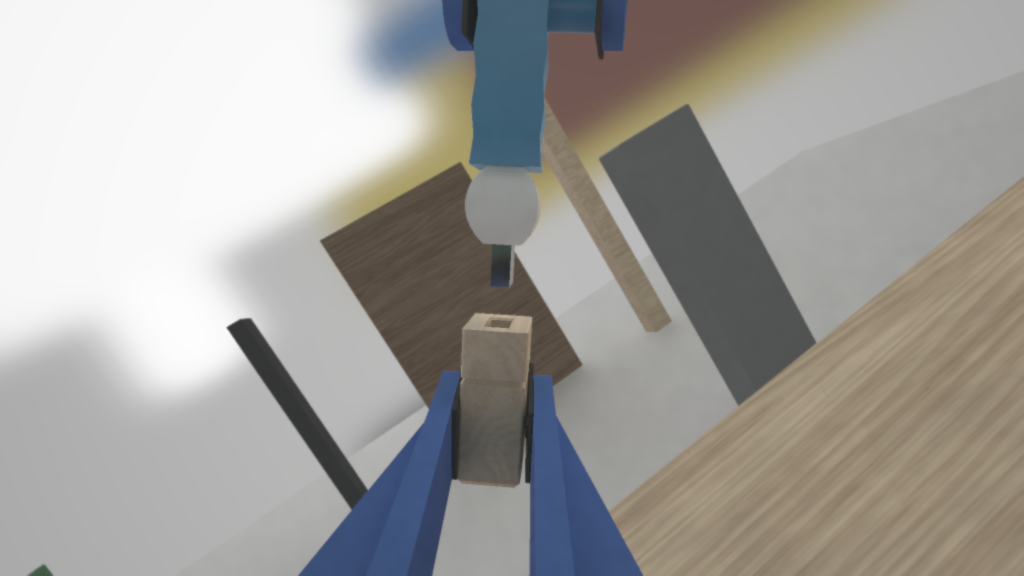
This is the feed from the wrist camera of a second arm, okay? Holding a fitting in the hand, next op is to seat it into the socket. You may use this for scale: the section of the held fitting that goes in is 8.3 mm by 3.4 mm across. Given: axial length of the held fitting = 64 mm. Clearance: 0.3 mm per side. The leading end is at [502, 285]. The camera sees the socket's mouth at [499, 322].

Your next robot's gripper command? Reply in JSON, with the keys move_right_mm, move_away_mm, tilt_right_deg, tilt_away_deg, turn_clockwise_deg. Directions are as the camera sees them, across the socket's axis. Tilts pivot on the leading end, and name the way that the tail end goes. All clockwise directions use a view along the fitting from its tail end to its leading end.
{"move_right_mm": -0.1, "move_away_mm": 0.1, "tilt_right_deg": 0, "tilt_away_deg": 0, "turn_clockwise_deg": 0}

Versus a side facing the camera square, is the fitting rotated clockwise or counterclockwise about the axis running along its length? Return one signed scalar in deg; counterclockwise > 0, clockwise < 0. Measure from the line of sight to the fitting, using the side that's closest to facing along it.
-5
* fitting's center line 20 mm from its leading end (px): [507, 174]
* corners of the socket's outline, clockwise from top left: [491, 317], [512, 318], [508, 327], [486, 326]
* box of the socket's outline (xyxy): [486, 317, 512, 327]
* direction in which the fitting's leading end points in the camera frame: [-0.05, 0.99, 0.14]
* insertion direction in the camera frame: [-0.05, 0.99, 0.14]
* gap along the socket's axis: 7.0 mm
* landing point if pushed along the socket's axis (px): [500, 322]
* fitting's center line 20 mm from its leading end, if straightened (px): [507, 174]
